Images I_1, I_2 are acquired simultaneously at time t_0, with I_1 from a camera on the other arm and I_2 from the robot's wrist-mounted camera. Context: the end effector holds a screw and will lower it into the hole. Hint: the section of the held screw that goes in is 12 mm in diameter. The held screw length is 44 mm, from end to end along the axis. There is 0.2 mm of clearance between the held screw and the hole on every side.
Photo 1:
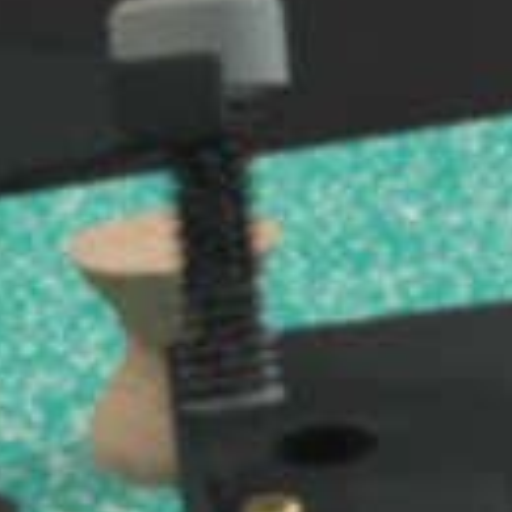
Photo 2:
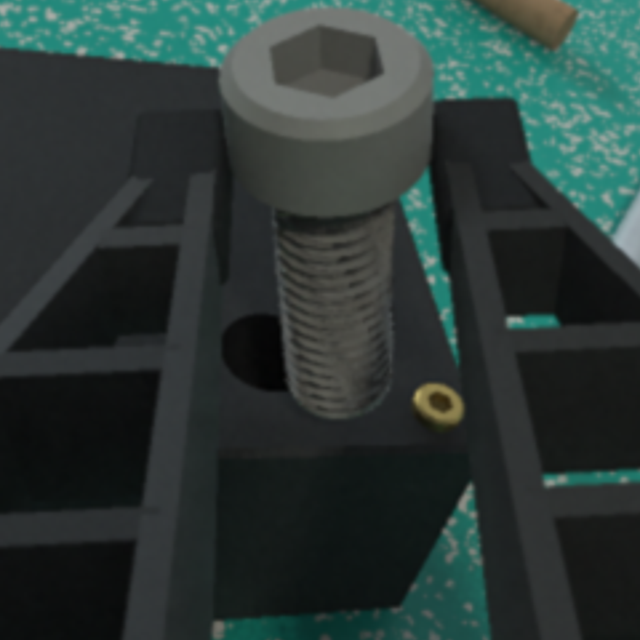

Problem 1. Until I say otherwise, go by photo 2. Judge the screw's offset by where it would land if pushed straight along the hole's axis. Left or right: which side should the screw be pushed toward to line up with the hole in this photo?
left
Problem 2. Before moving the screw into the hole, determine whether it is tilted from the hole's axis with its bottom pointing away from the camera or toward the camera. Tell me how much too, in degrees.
6° away
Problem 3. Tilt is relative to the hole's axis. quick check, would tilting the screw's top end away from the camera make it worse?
no
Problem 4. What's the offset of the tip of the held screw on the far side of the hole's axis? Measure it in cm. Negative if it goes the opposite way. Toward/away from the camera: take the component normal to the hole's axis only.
-0.76
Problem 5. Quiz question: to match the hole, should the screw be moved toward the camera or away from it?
Away from it
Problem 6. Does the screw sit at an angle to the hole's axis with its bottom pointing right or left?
Right
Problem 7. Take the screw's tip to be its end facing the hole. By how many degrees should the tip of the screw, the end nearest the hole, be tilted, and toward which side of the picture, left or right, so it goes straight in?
15° to the left
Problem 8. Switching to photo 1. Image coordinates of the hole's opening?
(324, 445)
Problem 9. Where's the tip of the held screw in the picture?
(232, 403)
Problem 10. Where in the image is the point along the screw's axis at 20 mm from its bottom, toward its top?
(215, 222)
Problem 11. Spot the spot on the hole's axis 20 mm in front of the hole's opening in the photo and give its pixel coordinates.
(312, 279)
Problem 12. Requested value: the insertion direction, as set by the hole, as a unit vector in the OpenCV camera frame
[0.08, 0.88, 0.46]
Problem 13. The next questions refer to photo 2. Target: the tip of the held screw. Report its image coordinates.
(340, 378)
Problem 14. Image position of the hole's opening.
(270, 351)
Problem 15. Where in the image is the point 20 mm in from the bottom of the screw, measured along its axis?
(334, 252)
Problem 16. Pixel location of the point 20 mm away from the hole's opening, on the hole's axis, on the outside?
(309, 234)
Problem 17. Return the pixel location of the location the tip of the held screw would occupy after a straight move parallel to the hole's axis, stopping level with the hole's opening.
(321, 423)
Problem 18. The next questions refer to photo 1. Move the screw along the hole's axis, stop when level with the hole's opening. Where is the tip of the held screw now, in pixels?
(238, 471)
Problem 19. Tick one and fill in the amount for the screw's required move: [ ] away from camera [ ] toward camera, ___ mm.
Away from camera, 5.7 mm
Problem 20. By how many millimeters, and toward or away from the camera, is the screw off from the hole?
5.7 mm toward the camera.
